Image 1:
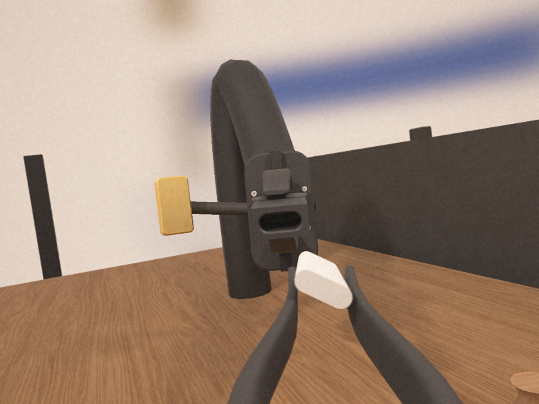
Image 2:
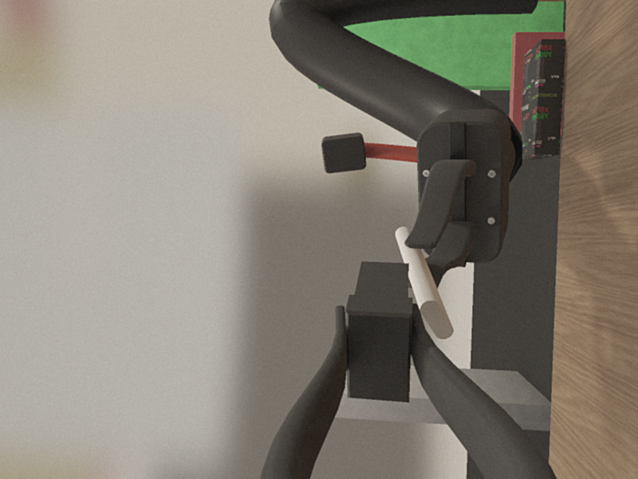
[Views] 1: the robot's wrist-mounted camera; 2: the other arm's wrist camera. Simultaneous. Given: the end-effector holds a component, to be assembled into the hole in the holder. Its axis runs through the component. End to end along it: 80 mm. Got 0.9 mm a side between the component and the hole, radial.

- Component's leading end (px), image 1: (318, 264)
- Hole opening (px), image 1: (280, 222)
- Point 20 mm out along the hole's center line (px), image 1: (280, 229)
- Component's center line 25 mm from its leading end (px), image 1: (319, 270)
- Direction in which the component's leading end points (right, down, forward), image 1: [0.08, 0.02, 1.00]
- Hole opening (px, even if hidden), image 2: (384, 298)
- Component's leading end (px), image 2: (437, 320)
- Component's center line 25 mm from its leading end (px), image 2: (426, 291)
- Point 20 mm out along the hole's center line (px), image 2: (387, 276)
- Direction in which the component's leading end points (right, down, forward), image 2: [0.01, 0.42, -0.91]
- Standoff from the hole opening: 16 mm
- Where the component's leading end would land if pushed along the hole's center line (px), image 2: (438, 340)
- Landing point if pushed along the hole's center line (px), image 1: (316, 256)

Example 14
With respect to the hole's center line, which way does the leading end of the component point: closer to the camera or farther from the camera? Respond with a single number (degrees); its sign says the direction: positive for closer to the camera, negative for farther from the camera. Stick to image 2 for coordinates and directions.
-2

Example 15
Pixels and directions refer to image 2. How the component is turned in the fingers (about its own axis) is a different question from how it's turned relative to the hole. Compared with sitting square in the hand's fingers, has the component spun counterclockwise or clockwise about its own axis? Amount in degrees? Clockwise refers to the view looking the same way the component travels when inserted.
26 degrees clockwise

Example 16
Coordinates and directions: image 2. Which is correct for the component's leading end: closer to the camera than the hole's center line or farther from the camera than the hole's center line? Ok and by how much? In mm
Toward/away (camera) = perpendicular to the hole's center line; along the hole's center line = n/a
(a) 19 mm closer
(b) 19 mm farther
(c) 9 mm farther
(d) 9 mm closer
b

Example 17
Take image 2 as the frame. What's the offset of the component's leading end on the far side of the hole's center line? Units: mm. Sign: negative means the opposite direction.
+19

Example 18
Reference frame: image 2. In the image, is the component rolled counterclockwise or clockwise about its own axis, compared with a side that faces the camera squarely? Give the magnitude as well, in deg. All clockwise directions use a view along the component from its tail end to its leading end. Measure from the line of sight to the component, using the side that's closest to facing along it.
10 degrees clockwise

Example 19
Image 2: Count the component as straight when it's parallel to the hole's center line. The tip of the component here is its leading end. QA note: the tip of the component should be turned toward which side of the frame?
Left

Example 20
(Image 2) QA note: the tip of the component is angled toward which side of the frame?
Right

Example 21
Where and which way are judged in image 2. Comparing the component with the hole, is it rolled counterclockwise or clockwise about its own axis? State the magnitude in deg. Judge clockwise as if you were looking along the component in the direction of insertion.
30 degrees clockwise

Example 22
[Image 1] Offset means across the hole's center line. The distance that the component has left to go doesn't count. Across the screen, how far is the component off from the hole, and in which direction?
21 mm to the right

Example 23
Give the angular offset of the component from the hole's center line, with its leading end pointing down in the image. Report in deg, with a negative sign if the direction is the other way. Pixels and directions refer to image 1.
+10

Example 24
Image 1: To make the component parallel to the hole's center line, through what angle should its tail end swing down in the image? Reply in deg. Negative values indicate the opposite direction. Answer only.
+10
